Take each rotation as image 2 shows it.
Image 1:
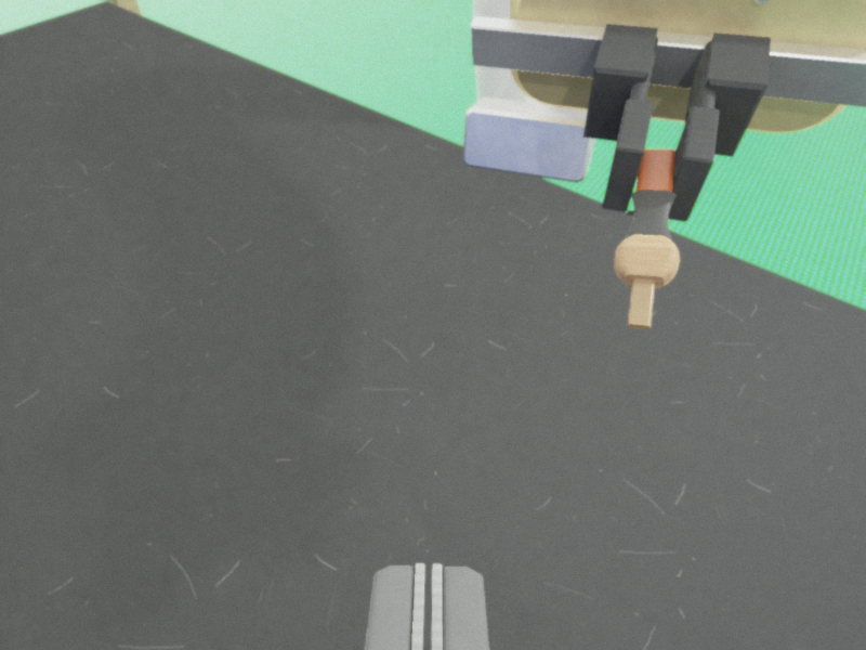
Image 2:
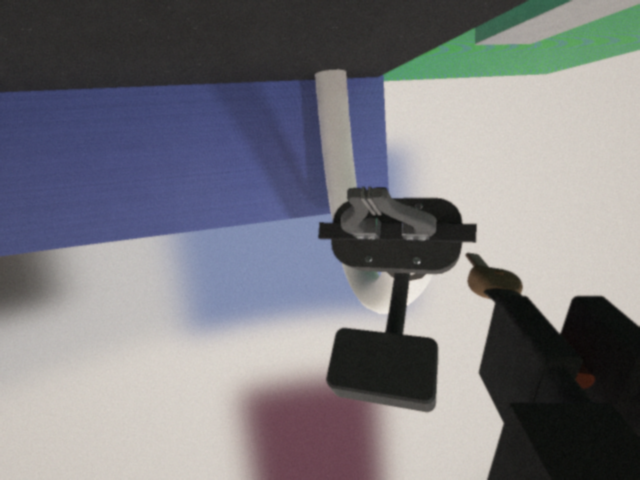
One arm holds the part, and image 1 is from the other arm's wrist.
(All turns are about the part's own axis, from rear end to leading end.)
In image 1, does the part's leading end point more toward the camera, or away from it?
toward
